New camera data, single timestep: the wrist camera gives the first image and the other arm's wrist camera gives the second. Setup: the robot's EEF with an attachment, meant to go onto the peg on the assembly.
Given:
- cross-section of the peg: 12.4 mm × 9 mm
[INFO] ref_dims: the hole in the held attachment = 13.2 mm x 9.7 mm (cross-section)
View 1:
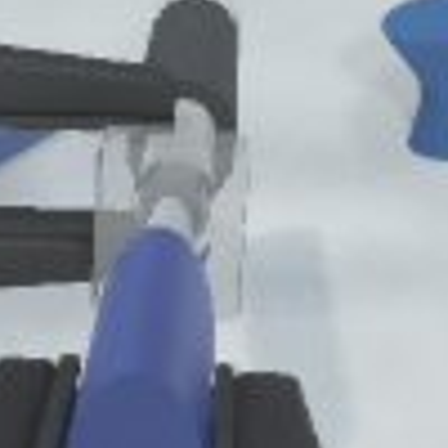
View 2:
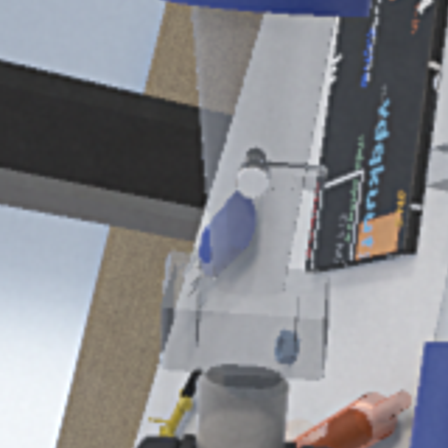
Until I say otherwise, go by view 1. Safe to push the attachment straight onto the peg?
Yes. It's lined up and straight, so slide it straight on.
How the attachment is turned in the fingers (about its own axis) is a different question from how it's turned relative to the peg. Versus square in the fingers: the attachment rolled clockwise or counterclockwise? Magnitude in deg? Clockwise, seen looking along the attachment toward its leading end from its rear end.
0°
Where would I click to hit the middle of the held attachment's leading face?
(172, 211)
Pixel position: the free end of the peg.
(173, 201)
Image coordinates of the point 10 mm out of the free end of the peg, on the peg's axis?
(170, 226)
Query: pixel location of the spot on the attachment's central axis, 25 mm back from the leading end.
(163, 282)
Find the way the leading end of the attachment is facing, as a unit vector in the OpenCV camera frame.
[0.01, -0.33, 0.95]
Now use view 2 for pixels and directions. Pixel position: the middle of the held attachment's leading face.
(245, 348)
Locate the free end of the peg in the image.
(244, 376)
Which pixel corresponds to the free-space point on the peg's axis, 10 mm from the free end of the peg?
(247, 307)
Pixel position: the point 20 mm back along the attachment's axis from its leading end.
(253, 202)
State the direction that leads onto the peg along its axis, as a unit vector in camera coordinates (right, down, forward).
[-0.08, 0.90, 0.44]
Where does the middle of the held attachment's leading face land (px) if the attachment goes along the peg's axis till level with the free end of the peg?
(244, 376)
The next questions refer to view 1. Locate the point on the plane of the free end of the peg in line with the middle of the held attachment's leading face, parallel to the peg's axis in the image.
(173, 201)
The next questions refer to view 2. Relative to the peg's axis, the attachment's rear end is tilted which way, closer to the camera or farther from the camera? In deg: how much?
0°
